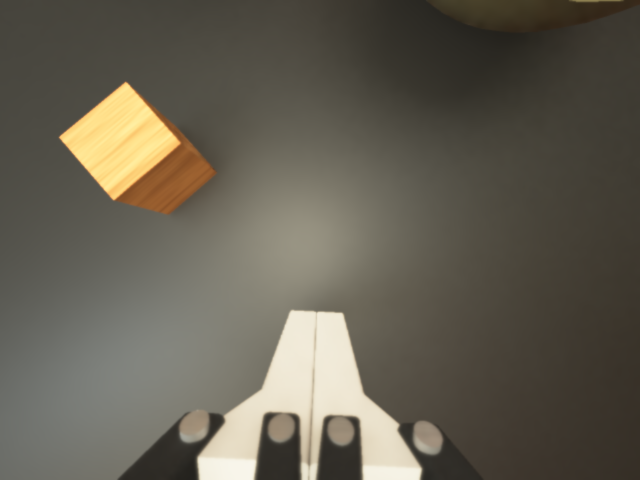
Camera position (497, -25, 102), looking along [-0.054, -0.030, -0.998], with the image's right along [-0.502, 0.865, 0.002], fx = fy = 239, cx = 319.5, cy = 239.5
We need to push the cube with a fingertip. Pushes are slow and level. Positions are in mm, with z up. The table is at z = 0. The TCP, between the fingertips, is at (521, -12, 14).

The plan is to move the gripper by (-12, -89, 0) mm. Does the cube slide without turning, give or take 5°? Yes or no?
No
